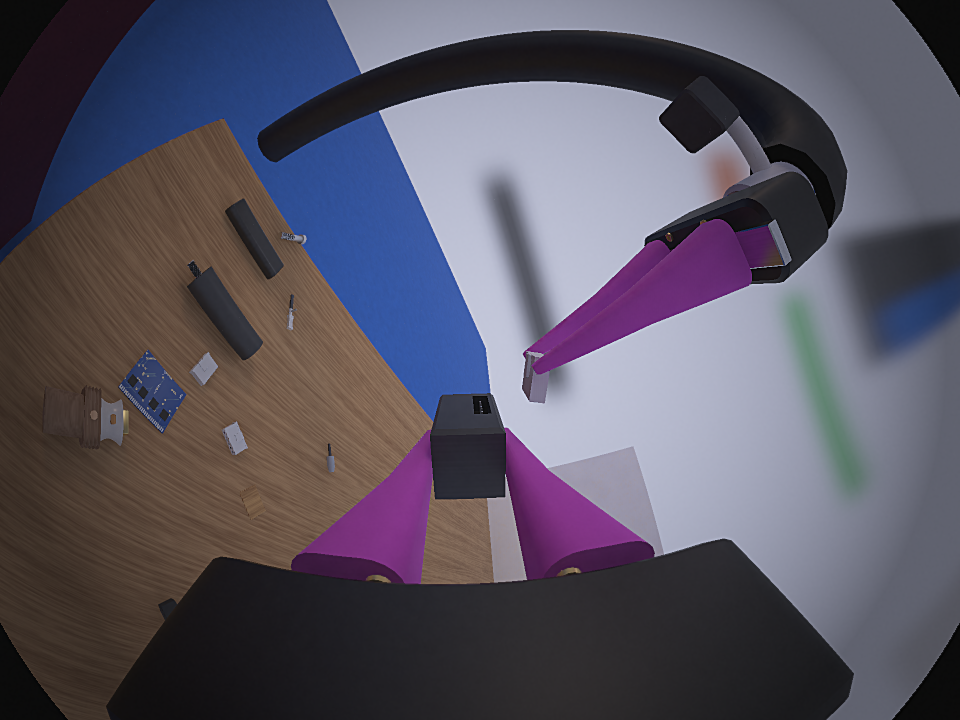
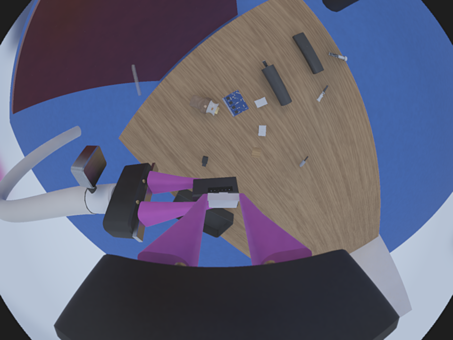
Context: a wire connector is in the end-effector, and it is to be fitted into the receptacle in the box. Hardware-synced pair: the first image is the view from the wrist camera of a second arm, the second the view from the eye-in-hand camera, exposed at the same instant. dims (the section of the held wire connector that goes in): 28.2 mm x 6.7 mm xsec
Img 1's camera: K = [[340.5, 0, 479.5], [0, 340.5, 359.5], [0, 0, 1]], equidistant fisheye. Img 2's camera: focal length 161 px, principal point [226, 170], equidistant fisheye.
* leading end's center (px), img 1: [532, 395]
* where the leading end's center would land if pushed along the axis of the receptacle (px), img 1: [532, 401]
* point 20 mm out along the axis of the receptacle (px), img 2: [219, 177]
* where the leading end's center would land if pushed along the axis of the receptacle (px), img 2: [222, 206]
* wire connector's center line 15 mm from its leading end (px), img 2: [223, 198]
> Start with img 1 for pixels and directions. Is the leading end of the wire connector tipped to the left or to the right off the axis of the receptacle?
left
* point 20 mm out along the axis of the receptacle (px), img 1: [480, 359]
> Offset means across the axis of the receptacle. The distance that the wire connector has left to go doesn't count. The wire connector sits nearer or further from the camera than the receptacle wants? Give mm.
Further, 4 mm.
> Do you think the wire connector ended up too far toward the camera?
No
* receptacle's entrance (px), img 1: [481, 404]
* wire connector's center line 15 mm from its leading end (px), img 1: [536, 363]
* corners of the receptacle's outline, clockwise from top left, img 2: [207, 187], [232, 186], [233, 190], [207, 192]
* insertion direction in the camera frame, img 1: [0.02, 0.99, 0.15]
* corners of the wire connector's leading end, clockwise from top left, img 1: [521, 389], [534, 390], [544, 403], [528, 401]
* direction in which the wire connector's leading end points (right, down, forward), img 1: [-0.12, 0.99, 0.10]
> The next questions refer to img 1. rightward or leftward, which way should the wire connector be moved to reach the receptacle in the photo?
leftward
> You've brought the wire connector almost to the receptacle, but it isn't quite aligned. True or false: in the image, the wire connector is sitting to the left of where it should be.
False
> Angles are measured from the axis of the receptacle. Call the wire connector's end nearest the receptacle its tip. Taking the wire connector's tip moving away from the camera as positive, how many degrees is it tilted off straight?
-3°
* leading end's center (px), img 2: [222, 204]
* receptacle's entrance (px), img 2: [220, 189]
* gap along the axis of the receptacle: 3 mm
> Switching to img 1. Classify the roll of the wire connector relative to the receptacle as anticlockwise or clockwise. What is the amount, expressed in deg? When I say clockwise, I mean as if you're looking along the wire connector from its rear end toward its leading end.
clockwise, 4°
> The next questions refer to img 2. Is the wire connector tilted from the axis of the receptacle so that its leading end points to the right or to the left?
left
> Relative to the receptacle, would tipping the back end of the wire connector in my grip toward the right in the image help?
No
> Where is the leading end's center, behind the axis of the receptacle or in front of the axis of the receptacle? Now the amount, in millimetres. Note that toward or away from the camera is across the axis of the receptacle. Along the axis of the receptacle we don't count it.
in front, 23 mm
